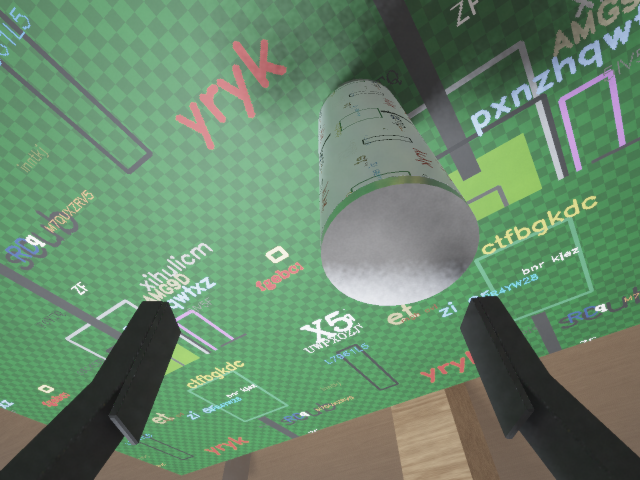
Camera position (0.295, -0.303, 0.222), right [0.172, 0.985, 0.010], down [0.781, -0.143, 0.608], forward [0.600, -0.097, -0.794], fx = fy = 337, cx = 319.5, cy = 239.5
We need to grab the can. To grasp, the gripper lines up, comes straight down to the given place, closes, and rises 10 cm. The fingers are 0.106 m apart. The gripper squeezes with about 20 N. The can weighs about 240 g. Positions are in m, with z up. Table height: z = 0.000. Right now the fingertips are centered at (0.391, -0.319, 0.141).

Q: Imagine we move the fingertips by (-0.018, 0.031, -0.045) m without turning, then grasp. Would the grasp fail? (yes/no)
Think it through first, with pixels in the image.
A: Open fingertips: (259, 199) and (504, 196)
Their height above the table: 0.096 m
Way in: clear.
The fingers overlap it by 0.038 m from their tips.
Width at the pads: 0.052 m
Once gripped, the pads press on it head-on.
Weight: about 240 g
Center of mass: (372, 167), 0.001 m horizontally from the middle of where it's gripped
The pads can hold that.
Answer: no
